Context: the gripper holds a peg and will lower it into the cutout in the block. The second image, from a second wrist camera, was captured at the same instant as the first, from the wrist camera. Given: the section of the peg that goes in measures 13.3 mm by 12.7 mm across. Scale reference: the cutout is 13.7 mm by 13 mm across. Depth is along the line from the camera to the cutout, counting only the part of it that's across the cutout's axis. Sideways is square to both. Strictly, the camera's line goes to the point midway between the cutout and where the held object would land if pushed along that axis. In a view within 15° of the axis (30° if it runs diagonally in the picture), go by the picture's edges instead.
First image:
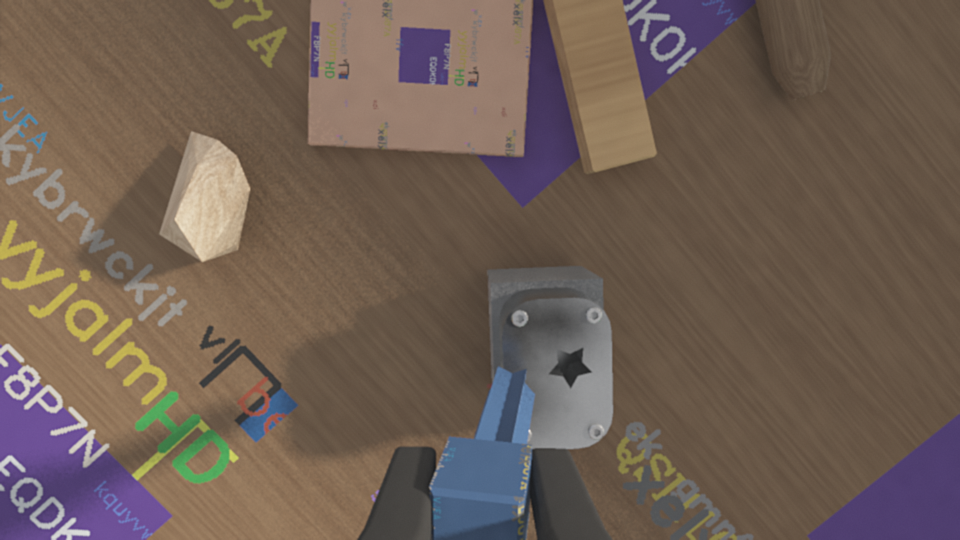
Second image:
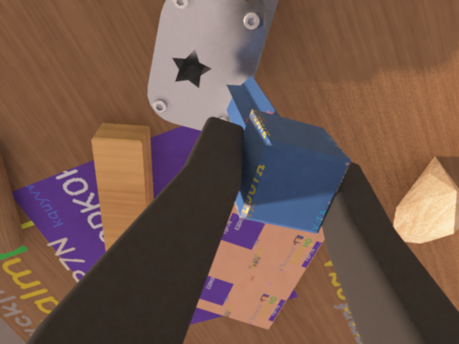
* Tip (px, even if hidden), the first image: [512, 384]
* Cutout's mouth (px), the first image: [570, 366]
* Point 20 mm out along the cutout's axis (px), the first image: [581, 386]
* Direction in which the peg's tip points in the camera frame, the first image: [0.16, -0.27, 0.95]
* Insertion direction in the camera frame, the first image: [-0.01, -0.11, 0.99]
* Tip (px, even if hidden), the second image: [243, 95]
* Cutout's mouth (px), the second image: [190, 69]
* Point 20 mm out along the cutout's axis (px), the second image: [181, 93]
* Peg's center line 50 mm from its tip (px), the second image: [280, 163]
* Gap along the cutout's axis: 12.4 mm
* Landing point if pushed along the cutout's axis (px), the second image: [245, 81]
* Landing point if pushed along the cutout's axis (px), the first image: [509, 372]

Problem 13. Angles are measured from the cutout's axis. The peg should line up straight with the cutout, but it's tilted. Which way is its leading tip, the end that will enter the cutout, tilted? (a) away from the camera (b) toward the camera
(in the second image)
a

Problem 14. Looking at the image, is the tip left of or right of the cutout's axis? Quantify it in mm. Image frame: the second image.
Right, 18.8 mm

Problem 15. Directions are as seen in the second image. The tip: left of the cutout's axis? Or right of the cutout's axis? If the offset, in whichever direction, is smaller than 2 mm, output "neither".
Right

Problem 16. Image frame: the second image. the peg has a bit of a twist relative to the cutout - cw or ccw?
cw

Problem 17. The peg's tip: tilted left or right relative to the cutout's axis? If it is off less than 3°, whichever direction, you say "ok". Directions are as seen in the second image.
Left

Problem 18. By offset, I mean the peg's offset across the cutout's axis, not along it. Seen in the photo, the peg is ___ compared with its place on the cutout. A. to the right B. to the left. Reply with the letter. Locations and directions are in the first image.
B

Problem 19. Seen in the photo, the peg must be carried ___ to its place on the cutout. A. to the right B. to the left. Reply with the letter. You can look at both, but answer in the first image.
A
